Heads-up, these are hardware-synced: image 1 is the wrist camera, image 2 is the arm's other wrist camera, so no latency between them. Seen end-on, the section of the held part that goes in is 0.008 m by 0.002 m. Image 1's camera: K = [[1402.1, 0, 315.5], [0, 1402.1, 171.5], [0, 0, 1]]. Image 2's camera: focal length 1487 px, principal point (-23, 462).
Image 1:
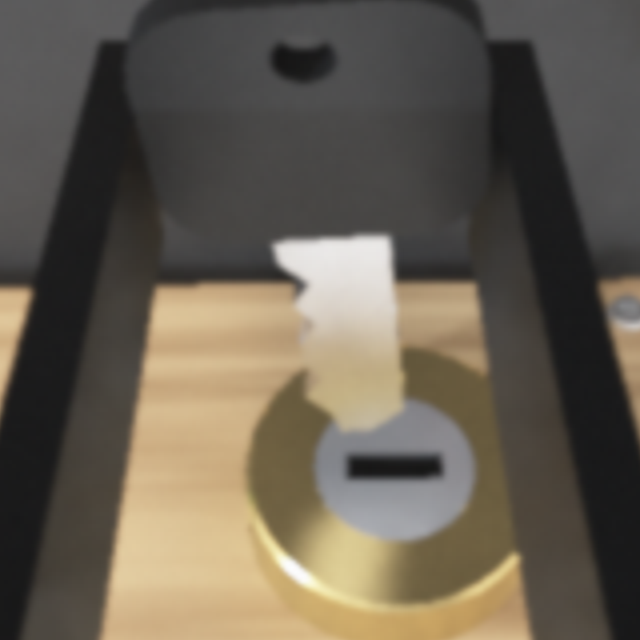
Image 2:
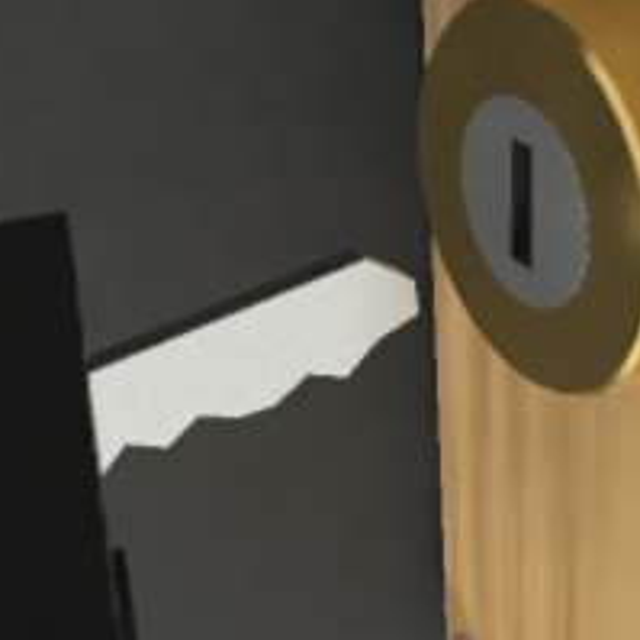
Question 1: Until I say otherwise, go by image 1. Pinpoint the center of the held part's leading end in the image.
(356, 419)
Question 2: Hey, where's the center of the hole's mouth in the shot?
(394, 466)
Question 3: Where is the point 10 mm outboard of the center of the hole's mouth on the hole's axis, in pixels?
(399, 406)
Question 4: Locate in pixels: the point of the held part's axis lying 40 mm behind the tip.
(309, 86)
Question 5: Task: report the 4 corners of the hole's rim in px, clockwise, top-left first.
(345, 454), (442, 452), (444, 479), (346, 480)
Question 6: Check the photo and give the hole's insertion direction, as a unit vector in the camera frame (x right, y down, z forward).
[0.00, 0.65, 0.76]
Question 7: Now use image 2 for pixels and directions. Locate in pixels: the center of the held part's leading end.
(408, 291)
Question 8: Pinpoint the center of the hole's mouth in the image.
(520, 203)
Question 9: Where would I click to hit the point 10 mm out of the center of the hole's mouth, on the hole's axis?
(379, 248)
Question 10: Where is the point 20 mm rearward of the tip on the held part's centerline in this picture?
(126, 408)
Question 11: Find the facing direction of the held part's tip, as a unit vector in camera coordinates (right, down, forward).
[0.92, -0.38, 0.08]
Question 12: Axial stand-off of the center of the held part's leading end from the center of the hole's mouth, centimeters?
0.82 cm
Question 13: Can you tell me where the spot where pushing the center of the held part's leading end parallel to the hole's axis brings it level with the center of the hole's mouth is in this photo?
(522, 254)
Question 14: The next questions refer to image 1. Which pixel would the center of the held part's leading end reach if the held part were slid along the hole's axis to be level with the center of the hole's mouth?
(354, 468)
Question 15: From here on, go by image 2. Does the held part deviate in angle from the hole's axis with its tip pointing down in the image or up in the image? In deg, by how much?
Up, 5 degrees
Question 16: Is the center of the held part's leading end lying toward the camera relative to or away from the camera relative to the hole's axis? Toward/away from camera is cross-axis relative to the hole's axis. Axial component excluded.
Away
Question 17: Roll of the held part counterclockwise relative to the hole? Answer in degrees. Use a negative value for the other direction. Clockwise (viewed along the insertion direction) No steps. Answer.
-1
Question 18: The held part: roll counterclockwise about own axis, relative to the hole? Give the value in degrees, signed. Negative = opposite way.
-1
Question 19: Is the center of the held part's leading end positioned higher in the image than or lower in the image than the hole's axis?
Lower
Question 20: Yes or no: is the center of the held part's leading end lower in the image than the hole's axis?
Yes
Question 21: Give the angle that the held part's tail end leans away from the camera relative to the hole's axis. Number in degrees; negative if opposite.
3
